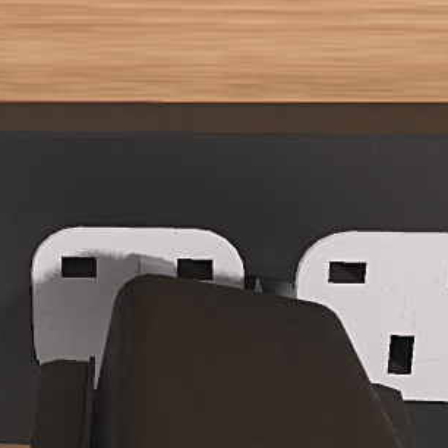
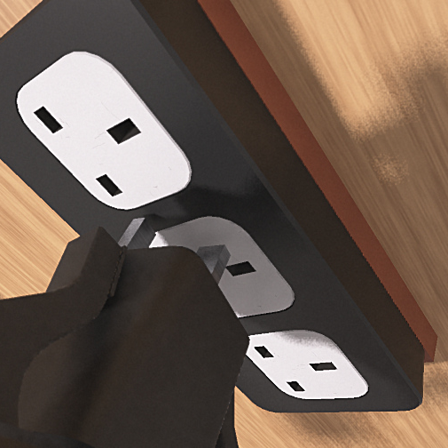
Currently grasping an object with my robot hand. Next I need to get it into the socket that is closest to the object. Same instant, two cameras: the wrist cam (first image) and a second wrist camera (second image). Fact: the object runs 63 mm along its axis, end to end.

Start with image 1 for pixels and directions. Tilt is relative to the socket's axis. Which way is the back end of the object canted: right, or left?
It's canted right.
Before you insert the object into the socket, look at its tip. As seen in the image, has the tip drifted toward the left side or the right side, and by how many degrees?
The left side, 1.5 degrees
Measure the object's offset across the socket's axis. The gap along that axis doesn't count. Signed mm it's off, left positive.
-12.3 mm
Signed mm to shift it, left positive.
12.3 mm
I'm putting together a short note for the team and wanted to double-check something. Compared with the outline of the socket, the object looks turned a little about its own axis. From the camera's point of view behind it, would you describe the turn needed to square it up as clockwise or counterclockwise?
Counterclockwise
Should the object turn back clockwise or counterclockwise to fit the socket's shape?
counterclockwise
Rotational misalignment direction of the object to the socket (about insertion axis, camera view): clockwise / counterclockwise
clockwise
